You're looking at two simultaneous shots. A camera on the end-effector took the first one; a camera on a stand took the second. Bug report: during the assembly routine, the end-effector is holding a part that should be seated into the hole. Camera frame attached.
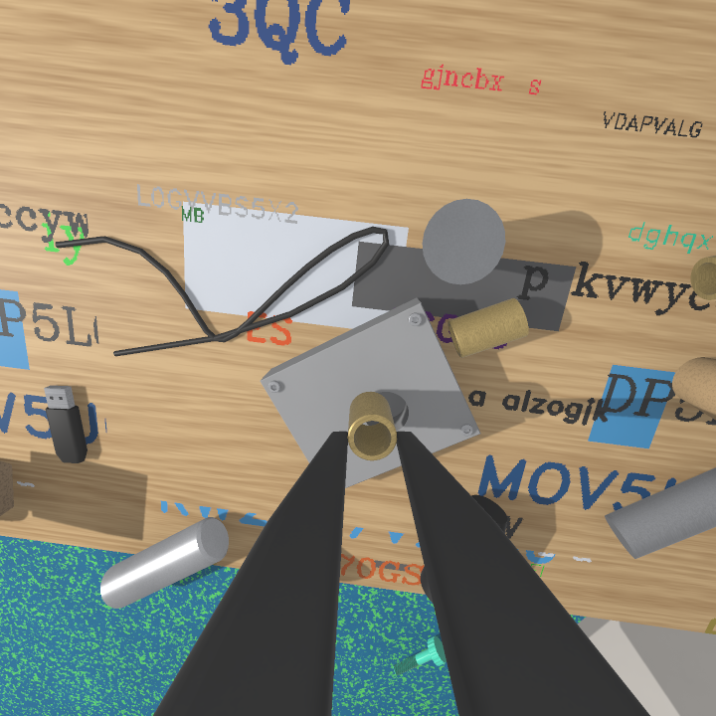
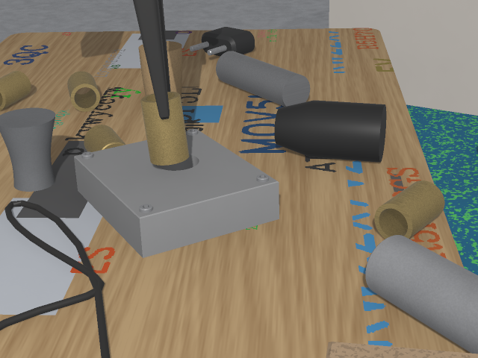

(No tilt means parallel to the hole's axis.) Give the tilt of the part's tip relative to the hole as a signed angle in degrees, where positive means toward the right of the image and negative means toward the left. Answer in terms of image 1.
-3°

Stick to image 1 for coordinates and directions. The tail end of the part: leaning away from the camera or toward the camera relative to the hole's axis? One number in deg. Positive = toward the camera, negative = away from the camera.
5

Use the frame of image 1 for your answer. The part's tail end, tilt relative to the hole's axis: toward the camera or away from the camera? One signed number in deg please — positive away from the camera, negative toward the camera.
-5

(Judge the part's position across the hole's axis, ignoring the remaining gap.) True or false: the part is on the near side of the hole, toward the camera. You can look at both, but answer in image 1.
True

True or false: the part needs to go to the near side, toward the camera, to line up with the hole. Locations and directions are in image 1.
False

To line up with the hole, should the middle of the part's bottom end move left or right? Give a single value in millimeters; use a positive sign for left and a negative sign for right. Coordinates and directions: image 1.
-7.7

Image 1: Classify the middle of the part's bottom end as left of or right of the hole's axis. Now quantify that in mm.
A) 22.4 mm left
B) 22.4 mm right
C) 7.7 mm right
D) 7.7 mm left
D
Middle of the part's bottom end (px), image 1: (369, 411)
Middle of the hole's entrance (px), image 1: (386, 412)
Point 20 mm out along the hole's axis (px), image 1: (386, 432)
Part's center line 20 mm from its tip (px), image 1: (371, 427)
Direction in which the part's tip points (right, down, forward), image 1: [0.00, -0.19, 0.98]
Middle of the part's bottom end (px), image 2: (169, 158)
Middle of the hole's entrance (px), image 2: (177, 161)
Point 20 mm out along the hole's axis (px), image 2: (174, 124)
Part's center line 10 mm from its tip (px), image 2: (166, 139)
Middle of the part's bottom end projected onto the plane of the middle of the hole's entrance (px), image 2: (170, 168)
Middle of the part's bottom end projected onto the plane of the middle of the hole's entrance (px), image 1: (370, 406)
